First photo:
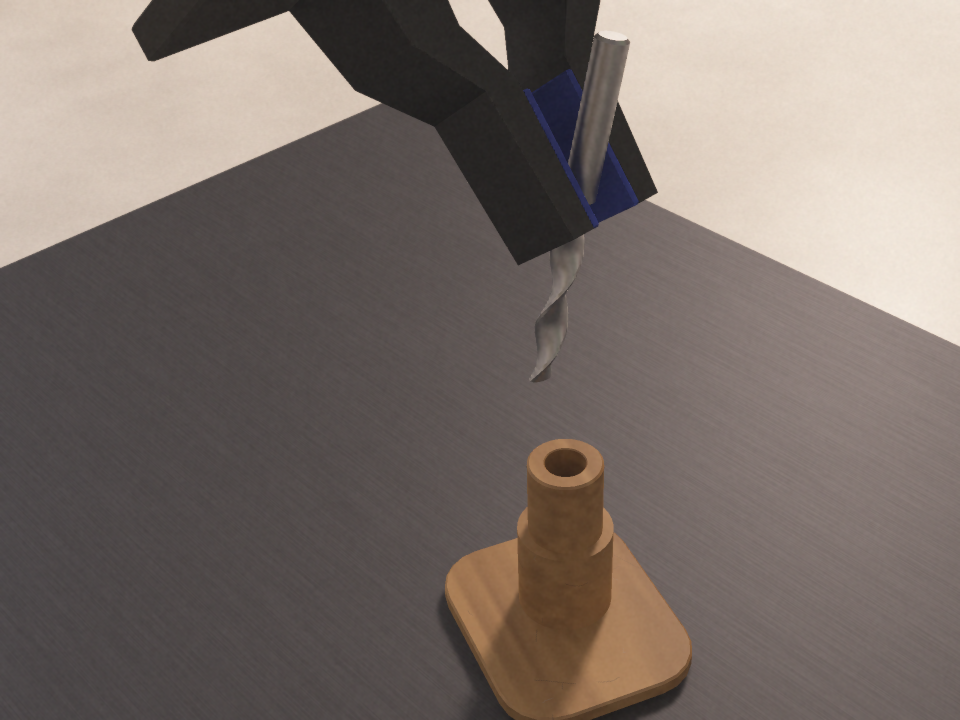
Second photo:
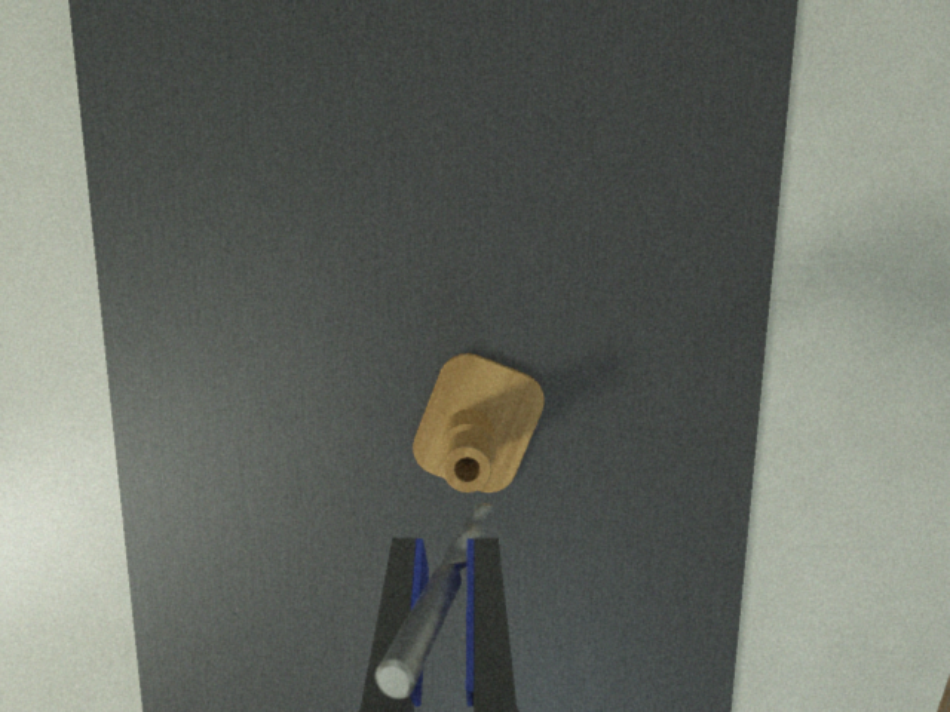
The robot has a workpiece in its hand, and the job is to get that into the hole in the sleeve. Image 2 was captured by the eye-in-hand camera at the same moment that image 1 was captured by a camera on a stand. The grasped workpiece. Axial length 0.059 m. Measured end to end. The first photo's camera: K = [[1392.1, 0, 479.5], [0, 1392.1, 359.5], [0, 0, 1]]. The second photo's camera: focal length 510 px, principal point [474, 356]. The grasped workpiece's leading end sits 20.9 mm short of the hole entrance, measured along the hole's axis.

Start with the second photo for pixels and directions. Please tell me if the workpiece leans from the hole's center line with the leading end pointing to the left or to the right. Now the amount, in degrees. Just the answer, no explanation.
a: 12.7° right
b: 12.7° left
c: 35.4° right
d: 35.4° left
a
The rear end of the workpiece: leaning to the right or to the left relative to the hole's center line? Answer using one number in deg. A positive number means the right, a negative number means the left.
-12.7
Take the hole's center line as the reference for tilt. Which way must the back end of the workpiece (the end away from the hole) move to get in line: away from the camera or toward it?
Away from the camera
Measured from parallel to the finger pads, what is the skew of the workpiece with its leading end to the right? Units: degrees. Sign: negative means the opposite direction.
+12.7
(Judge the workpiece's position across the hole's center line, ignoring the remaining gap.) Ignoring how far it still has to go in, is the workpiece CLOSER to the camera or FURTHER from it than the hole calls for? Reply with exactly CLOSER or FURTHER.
FURTHER
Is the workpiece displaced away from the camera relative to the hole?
Yes
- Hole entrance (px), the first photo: [565, 462]
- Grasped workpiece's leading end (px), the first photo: [540, 376]
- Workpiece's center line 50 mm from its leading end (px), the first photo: [600, 95]
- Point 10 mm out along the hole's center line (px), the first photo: [565, 419]
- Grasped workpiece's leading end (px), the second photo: [484, 507]
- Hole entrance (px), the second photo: [467, 469]
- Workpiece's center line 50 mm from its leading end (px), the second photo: [416, 637]
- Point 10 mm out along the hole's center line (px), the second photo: [466, 483]
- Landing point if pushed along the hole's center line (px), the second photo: [482, 475]
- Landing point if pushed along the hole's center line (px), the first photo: [541, 469]
